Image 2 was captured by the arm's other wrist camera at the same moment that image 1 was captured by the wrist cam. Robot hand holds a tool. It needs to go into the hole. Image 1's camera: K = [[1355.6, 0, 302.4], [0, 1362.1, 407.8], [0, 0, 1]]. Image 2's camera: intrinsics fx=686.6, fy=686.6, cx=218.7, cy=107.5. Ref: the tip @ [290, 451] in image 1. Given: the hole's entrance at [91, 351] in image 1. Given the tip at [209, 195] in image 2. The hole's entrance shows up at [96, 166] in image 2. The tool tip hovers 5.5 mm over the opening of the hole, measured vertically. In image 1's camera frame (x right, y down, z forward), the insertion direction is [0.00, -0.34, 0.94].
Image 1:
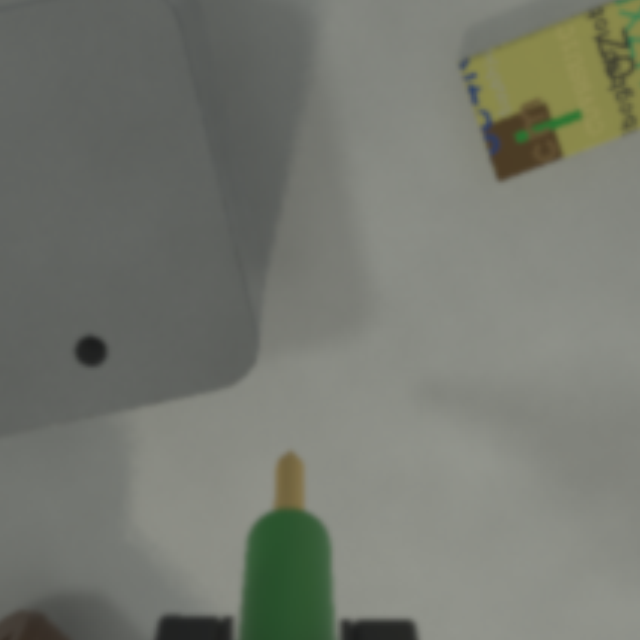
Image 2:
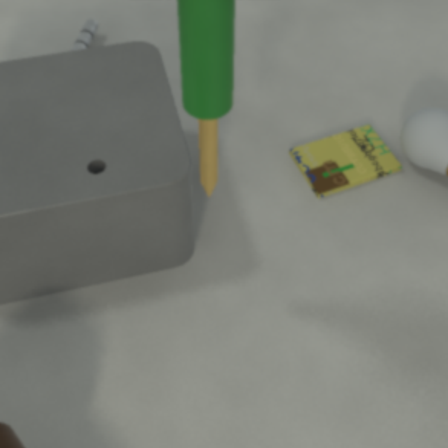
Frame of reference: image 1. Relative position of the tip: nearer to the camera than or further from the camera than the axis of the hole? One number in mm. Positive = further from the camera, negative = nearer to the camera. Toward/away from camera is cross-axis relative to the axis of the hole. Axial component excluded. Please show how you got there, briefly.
Image 1: tip at [290, 451], hole at [91, 351]
Image 2: tip at [209, 195], hole at [96, 166]
Let g be the gap along the axis, d the offset away from image 1's camera, and s the offset to the right in image 1
s ≈ 35.8 mm
In image 1 it looks 0.8 mm out along the axis: 0.33 g + 0.92 d - 0.22 s = 0.8
In image 2 it looks -13.9 mm out along the axis: 0.66 g - 0.67 d - 0.35 s = -13.9
Solving: g = 5.5 mm, d = 7.5 mm
Final answer: 7.5

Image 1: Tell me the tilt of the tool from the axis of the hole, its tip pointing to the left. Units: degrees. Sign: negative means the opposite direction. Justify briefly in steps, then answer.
Tip at [290, 451]
50 mm back along its center line: [287, 593]
If it were straight, that would be at [287, 593]
The difference has a component of 0.0 px to the right
At about 7.58 px/mm, that's 0.0 / 7.58 = 0.0 mm
Its tail end leans asin(0.0 / 50) = 0° that way
Final answer: 0
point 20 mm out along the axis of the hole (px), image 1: [72, 391]
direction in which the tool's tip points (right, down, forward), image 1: [0.00, -0.34, 0.94]
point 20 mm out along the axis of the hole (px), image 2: [87, 119]
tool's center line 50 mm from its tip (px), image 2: [207, 56]
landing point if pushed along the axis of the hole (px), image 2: [209, 207]
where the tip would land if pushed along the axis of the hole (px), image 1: [290, 439]
